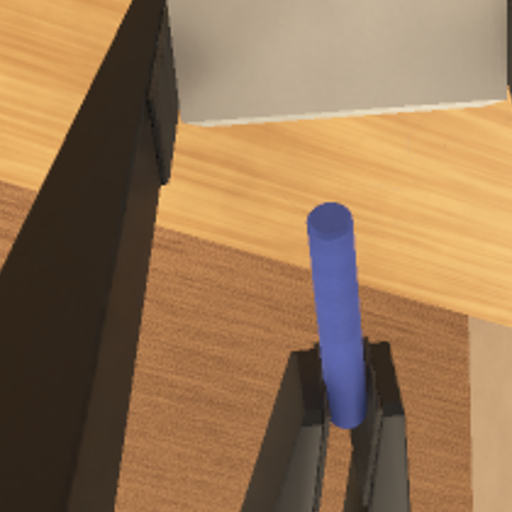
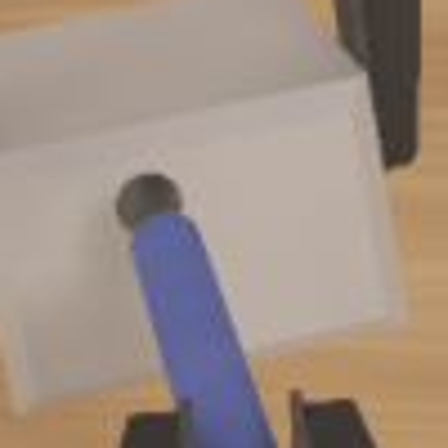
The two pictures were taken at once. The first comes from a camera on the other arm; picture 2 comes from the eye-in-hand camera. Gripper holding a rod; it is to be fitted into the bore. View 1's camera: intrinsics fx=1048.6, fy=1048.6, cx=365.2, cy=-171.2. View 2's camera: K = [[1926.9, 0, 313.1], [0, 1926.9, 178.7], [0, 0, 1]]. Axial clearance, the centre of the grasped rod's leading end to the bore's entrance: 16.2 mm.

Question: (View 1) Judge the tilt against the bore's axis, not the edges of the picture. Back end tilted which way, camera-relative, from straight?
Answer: Away from the camera.

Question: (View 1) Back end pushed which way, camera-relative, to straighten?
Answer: Toward the camera.

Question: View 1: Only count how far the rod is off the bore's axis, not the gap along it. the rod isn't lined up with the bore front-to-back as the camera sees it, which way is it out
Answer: forward, toward the camera

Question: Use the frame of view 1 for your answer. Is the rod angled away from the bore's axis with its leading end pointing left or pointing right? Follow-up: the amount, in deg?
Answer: Left, 1 degree

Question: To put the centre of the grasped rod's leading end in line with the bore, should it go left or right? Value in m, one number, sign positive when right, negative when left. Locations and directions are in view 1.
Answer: 0.000
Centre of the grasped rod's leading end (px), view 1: (329, 217)
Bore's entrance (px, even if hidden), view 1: (320, 96)
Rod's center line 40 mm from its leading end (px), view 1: (347, 410)
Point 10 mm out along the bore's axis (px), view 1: (325, 166)
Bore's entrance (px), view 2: (149, 205)
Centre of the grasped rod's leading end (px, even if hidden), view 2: (165, 241)
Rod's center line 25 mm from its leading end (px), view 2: (219, 410)
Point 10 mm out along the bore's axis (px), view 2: (160, 239)
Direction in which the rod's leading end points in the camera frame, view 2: [-0.22, -0.44, 0.87]
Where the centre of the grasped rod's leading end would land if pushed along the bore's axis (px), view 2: (146, 184)
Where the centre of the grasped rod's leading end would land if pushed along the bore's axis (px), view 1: (322, 105)

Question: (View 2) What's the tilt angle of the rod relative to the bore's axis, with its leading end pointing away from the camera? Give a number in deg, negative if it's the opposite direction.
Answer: -10

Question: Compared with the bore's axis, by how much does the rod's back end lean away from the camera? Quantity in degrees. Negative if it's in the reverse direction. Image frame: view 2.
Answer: +10
